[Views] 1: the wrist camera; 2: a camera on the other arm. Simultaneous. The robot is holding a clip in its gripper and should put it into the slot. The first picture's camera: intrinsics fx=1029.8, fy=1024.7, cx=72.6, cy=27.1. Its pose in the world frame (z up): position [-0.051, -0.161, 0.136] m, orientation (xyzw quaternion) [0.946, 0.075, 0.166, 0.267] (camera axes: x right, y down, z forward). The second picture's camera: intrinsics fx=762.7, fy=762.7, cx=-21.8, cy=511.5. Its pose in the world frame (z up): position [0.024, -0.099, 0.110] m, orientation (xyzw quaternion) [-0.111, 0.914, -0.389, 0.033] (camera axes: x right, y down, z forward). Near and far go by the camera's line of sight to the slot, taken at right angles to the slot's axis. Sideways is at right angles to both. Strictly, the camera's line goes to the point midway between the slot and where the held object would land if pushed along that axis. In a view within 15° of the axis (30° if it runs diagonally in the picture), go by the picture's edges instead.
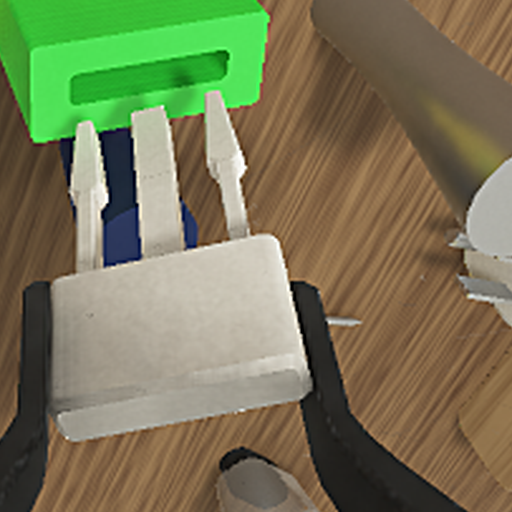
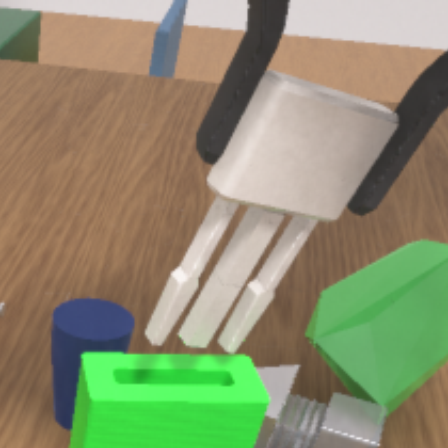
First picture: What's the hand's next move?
Swing the clip's rear end 14.2° right and 7.3° to the far side, pivoting on its tip. Roll it 17.0° clockwise, as seen from its rear end. Shift the clip 3 mm right. Then slide it straight in.
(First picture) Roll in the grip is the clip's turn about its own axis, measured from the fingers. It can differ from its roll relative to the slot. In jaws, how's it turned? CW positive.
-17.0°
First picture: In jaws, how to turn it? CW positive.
+17.0°
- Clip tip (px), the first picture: (150, 117)
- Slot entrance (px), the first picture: (150, 77)
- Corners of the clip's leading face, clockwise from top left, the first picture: (75, 123), (219, 89), (225, 111), (84, 145)
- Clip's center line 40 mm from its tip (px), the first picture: (173, 346)
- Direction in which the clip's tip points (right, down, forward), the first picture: [0.00, -0.55, 0.84]
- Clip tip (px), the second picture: (190, 342)
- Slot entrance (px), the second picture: (173, 376)
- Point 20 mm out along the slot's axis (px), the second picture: (195, 286)
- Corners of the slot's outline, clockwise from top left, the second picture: (111, 368), (229, 370), (236, 385), (115, 384)
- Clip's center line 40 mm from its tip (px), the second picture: (307, 141)
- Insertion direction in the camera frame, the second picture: [-0.03, 0.72, 0.69]
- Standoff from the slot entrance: 7 mm
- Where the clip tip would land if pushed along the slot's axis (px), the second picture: (183, 372)
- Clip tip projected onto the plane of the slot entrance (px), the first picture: (134, 89)
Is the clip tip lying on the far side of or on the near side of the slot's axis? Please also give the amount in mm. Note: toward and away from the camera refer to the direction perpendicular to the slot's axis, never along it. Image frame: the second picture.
Far side, 2 mm
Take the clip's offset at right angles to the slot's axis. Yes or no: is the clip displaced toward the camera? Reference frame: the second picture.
No
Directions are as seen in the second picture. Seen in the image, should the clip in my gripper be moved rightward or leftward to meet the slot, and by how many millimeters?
Leftward, 2 mm
